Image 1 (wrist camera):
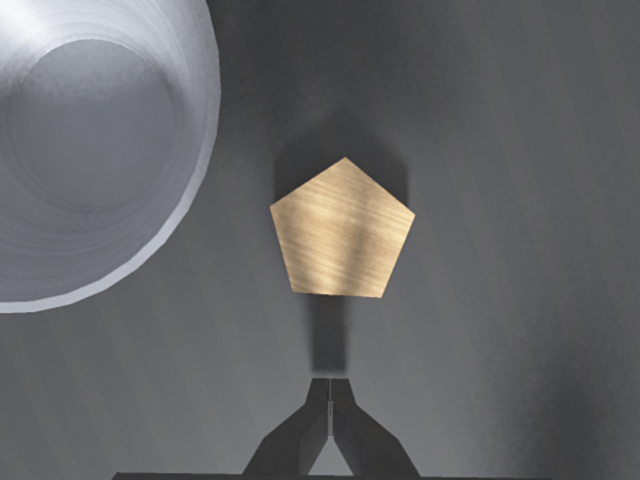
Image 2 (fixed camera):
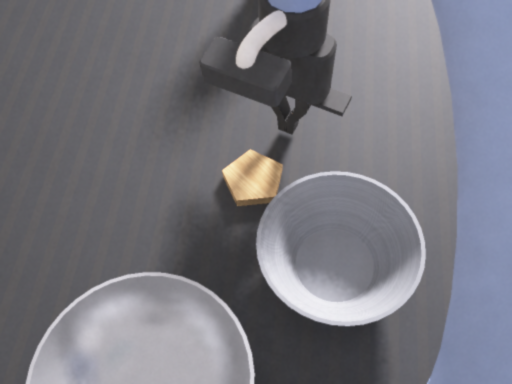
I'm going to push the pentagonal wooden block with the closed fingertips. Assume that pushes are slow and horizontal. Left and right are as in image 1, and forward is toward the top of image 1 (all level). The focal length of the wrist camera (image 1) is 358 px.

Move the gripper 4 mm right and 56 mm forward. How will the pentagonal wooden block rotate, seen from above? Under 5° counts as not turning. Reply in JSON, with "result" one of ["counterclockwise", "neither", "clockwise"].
{"result": "neither"}
